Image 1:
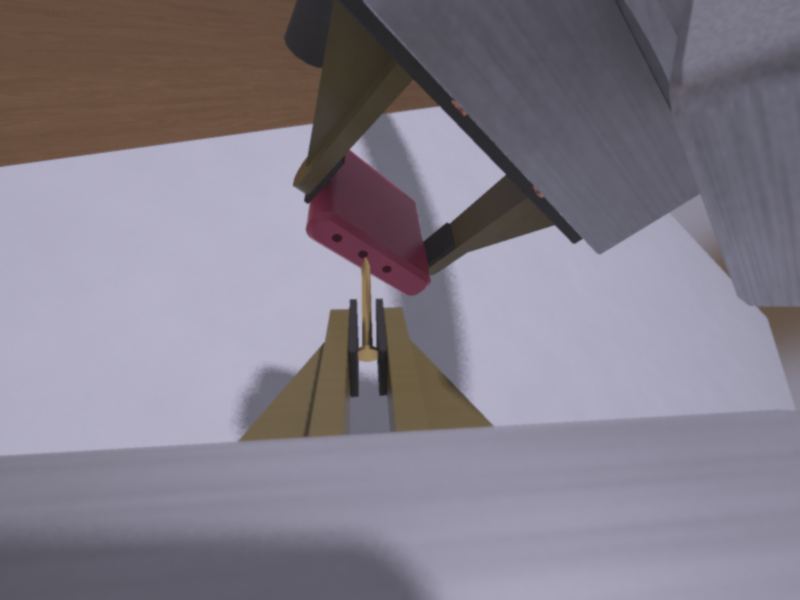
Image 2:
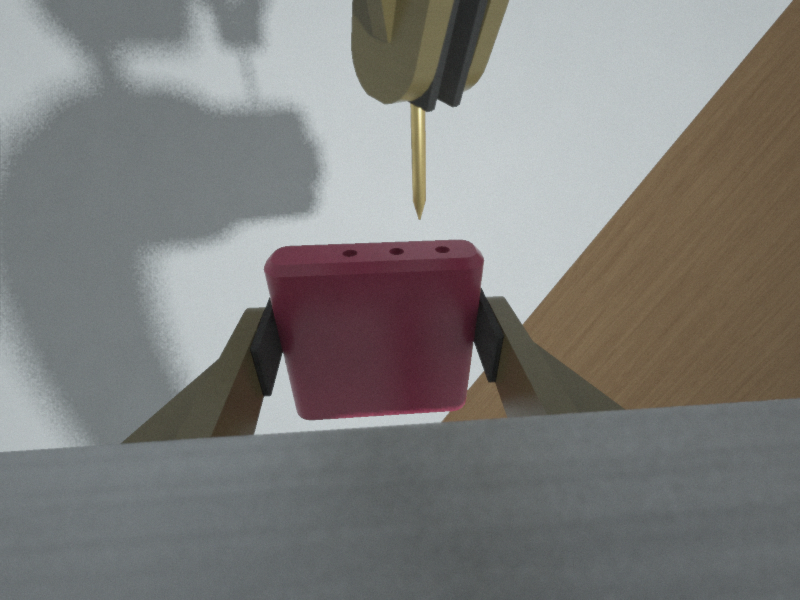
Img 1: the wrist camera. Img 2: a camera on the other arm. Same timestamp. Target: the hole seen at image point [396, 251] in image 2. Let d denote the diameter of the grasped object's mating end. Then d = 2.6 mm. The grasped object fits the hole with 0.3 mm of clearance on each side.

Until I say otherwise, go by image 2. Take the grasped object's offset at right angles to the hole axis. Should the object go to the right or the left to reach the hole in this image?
The left

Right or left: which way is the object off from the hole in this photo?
It's off to the right.

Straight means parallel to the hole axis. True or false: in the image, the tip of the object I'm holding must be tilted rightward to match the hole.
False

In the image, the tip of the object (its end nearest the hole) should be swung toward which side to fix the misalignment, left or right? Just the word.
left

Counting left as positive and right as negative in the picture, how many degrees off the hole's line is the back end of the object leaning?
2°

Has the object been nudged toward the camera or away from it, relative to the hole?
Toward it

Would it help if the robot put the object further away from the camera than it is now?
Yes

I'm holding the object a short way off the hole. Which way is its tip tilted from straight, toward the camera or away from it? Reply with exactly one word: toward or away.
toward
